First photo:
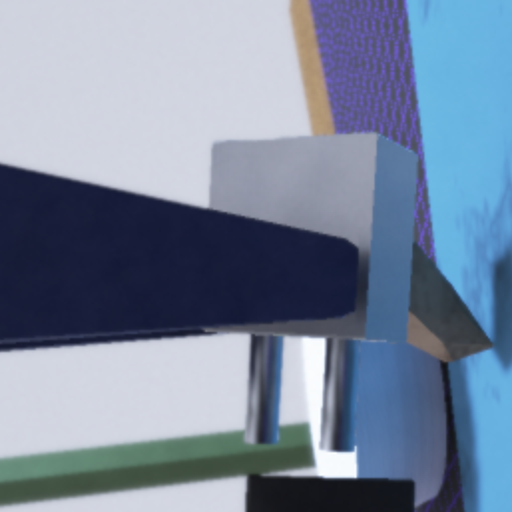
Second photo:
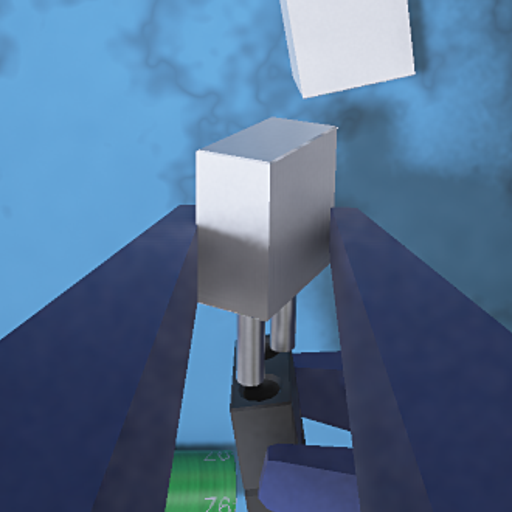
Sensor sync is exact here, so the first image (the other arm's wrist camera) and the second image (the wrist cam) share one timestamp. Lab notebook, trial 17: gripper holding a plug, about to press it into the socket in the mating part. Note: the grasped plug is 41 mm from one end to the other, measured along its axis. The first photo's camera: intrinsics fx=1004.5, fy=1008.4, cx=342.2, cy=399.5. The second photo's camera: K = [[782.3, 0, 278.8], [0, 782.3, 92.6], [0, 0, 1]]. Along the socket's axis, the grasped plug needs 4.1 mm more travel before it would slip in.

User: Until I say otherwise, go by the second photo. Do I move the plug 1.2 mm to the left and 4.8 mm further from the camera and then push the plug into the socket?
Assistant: Not yet. Swing the plug's tail end 9.1° to the left, pivoting on its leading end. Roll it 27.7° anticlockwise, as seen from its tail end. Then make that move, and push it straight in.
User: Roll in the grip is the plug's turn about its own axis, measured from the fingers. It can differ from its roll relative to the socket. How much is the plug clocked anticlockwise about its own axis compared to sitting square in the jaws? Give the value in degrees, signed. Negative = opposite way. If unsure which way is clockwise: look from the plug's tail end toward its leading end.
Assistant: -27.7
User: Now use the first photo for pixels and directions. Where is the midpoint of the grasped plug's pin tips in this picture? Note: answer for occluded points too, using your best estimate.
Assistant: (298, 446)
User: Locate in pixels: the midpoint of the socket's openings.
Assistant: (330, 478)
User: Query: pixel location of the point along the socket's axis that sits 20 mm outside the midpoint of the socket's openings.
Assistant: (335, 335)
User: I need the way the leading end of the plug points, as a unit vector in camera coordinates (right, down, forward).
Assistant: [-0.06, 1.00, 0.04]
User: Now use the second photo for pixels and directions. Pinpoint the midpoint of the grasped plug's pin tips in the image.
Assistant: (267, 361)
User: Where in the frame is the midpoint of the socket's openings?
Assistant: (261, 367)
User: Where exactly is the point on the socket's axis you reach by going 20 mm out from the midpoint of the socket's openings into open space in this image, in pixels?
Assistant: (245, 268)
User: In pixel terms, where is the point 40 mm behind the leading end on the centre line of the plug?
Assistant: (270, 142)
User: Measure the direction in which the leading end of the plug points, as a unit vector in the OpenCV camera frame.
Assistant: [-0.02, 0.98, 0.21]
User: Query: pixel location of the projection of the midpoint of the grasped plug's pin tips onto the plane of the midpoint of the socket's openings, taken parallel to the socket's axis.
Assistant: (270, 381)
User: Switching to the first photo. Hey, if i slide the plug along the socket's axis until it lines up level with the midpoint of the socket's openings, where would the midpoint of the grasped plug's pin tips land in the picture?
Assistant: (297, 476)
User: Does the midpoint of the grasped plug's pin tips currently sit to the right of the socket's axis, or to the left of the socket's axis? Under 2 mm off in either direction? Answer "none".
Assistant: Left
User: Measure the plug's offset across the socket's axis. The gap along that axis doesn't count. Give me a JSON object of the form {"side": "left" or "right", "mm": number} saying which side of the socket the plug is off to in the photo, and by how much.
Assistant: {"side": "left", "mm": 4.7}
